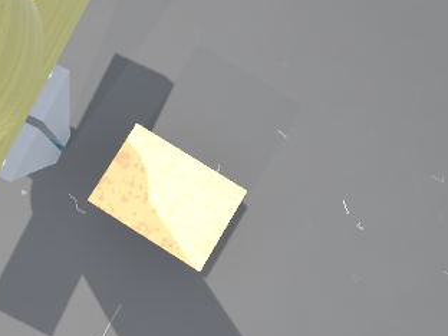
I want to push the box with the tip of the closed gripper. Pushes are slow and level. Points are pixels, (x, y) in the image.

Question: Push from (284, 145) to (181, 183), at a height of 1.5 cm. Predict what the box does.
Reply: It slides along with almost no turn.
